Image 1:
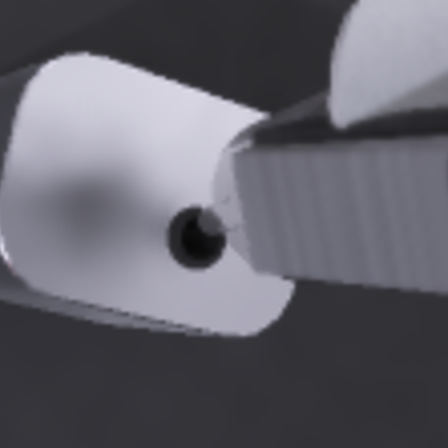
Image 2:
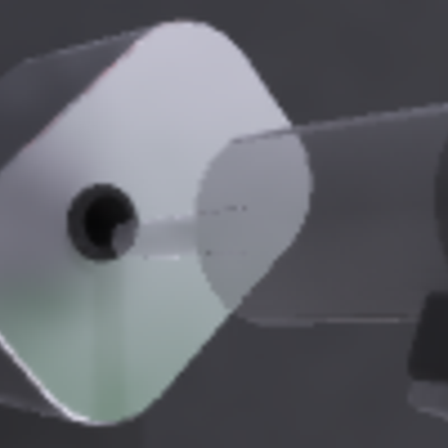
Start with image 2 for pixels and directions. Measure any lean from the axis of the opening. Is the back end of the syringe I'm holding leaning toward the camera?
No.
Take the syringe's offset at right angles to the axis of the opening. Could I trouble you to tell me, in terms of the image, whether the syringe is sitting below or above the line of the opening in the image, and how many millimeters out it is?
Below, 2.3 mm
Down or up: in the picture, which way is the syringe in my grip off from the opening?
down
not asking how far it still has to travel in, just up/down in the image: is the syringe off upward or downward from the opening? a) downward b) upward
a
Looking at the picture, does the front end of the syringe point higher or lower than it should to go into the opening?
lower
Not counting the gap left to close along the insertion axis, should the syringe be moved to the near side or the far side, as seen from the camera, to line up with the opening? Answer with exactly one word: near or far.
near
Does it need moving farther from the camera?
No.
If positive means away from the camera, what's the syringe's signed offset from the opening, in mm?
+1.6 mm
